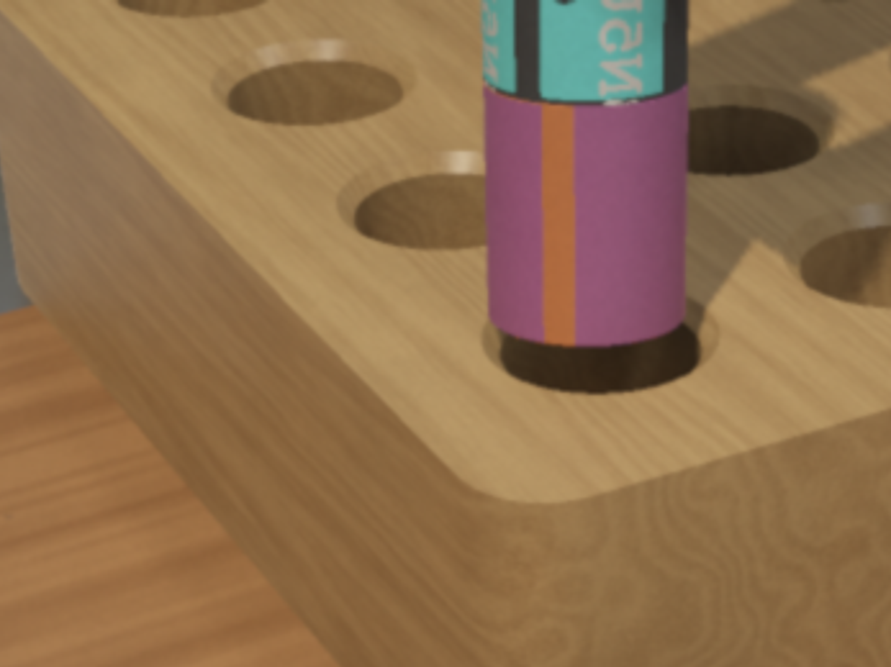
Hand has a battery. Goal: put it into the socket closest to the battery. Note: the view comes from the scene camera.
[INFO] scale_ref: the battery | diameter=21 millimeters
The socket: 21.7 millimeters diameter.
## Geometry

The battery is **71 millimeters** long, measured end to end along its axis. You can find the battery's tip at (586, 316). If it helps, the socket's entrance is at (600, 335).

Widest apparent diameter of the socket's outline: 203 px
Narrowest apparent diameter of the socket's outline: 98 px
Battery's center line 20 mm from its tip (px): (585, 129)
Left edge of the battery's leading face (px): (487, 316)
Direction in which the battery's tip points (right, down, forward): [-0.01, 0.87, 0.49]
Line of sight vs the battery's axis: 72°
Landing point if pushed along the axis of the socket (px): (586, 330)
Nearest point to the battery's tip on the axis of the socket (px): (600, 320)

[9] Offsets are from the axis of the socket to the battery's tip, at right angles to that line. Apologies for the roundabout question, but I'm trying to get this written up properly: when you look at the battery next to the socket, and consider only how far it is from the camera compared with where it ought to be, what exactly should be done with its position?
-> Move it closer to the camera

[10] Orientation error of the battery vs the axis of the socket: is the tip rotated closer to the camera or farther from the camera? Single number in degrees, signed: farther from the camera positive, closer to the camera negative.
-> -9

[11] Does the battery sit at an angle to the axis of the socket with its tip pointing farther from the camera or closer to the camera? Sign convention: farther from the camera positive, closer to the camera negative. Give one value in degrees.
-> -9

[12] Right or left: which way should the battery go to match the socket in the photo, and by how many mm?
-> Right, 1 mm
